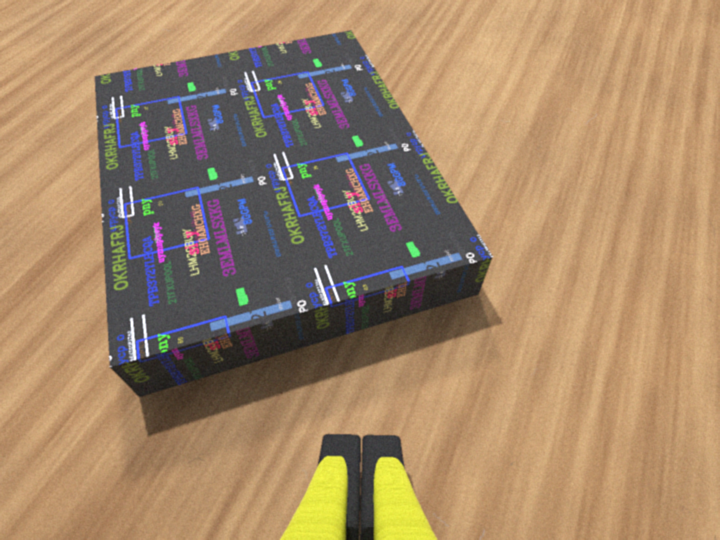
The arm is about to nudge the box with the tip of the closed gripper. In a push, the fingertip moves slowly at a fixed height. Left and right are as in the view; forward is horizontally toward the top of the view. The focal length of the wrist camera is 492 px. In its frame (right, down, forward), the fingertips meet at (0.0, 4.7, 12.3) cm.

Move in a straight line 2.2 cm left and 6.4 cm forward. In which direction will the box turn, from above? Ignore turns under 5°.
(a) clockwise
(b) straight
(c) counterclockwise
b

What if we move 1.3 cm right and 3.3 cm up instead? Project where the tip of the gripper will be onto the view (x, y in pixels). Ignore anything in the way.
(428, 411)

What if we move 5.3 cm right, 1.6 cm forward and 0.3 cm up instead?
(562, 390)

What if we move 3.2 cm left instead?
(234, 457)

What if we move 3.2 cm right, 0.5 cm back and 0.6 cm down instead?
(488, 484)

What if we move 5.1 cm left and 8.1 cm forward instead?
(214, 213)
